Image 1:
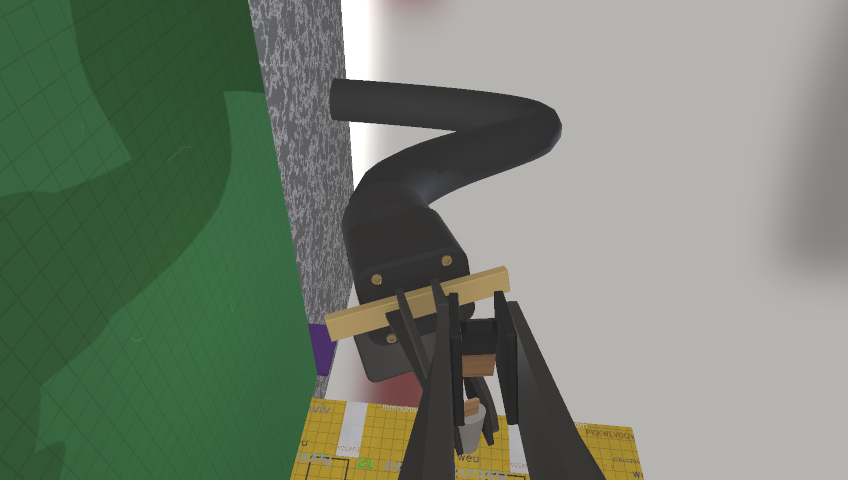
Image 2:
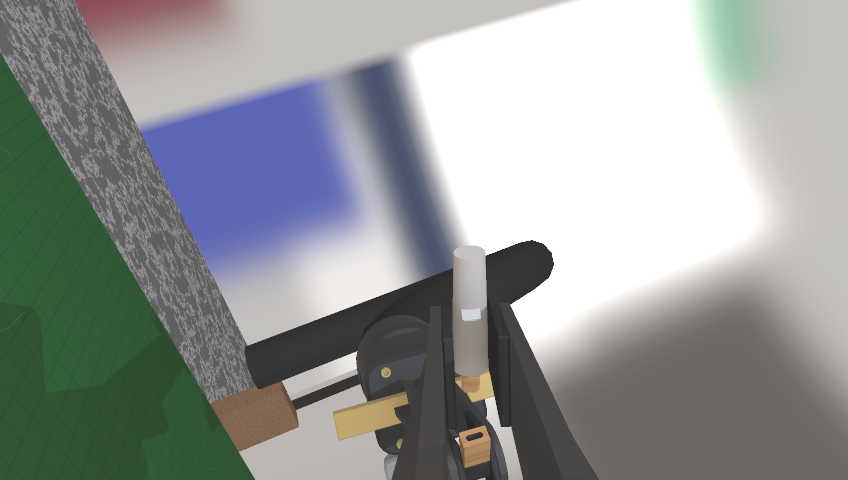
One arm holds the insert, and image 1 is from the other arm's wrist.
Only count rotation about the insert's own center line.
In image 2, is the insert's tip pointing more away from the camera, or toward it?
Away
